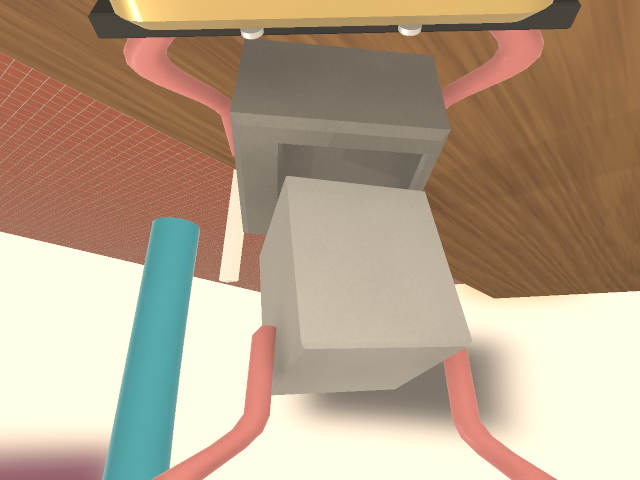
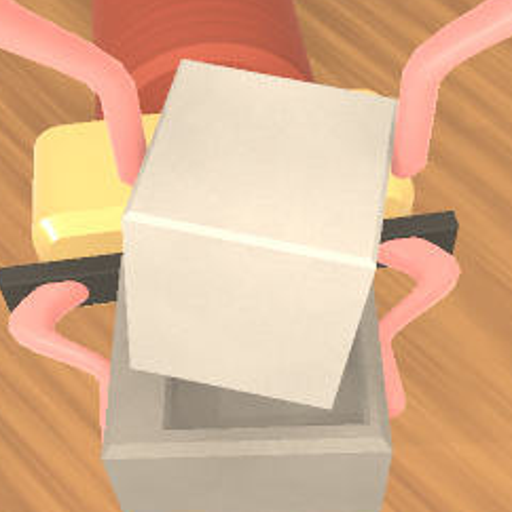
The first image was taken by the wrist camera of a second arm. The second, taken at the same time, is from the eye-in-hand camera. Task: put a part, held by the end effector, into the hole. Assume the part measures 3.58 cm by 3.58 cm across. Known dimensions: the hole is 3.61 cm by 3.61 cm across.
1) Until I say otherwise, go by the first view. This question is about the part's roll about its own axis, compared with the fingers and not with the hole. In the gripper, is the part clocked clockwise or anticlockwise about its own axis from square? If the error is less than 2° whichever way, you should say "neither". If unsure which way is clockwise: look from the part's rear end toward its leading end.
clockwise
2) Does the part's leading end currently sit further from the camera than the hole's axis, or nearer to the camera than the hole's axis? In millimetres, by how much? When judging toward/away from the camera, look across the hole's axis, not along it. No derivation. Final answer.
nearer, 1 mm
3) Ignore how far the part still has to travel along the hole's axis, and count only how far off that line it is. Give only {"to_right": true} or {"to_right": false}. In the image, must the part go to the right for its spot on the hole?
{"to_right": true}
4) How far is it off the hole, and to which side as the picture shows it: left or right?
2 mm to the left
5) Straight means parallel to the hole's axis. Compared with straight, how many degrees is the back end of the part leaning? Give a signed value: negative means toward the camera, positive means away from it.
+1.6°
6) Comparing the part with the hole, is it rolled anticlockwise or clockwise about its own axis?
clockwise
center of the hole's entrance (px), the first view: (343, 197)
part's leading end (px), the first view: (335, 223)
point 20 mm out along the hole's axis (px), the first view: (345, 256)
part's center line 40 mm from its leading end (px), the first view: (358, 370)
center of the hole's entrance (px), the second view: (264, 342)
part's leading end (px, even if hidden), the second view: (249, 311)
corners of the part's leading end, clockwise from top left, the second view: (181, 227), (350, 261), (326, 407), (136, 367)
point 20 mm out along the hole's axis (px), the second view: (260, 278)
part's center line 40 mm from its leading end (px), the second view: (270, 153)
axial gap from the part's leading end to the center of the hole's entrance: 10 mm
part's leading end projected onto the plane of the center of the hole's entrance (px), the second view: (251, 341)
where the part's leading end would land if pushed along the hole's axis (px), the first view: (334, 196)
